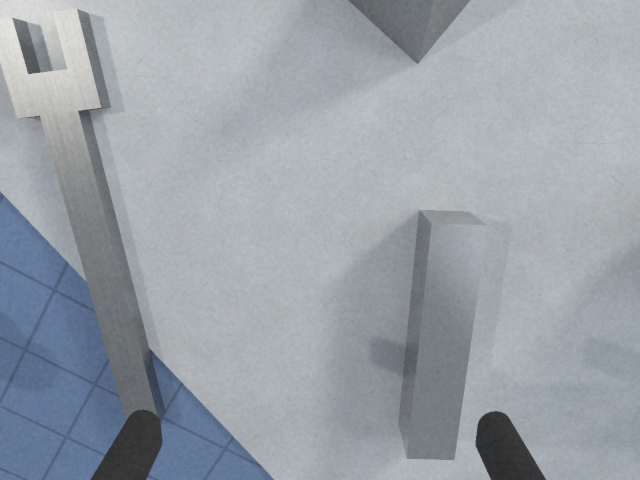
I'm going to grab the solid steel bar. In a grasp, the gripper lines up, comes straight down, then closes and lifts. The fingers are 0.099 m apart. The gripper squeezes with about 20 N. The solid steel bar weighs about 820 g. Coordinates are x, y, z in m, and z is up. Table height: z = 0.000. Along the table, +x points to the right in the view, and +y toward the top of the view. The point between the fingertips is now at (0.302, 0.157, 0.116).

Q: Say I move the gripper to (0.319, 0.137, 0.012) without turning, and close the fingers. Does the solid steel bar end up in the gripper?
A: No.

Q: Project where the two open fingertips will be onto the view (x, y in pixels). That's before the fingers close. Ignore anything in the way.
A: (261, 331) and (442, 332)

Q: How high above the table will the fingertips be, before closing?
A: 0.012 m

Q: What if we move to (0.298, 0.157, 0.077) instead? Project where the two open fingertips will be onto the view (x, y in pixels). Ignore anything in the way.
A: (185, 361) and (433, 362)

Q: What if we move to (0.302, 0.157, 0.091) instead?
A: (186, 382) and (453, 383)

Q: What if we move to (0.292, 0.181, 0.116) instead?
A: (123, 362) and (448, 363)
